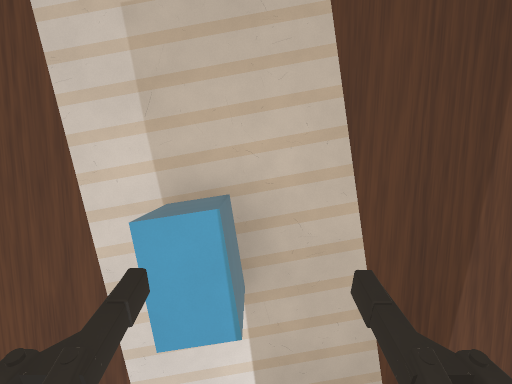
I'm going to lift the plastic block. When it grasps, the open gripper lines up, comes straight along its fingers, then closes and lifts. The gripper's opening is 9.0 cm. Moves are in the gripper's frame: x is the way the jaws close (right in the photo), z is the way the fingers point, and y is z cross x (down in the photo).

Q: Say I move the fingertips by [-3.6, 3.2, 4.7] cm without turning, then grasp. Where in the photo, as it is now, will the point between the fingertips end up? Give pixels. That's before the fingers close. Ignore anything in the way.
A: [195, 270]

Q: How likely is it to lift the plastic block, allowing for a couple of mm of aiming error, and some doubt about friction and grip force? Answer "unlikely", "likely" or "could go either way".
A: likely

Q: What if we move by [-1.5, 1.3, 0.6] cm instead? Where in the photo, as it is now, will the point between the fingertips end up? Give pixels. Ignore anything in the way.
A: [219, 294]

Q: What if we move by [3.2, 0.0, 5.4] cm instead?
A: [301, 223]

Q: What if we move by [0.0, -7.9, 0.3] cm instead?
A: [253, 88]

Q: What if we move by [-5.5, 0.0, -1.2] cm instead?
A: [111, 301]

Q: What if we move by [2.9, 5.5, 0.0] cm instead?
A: [306, 366]

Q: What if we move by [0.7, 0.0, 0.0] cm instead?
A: [267, 281]
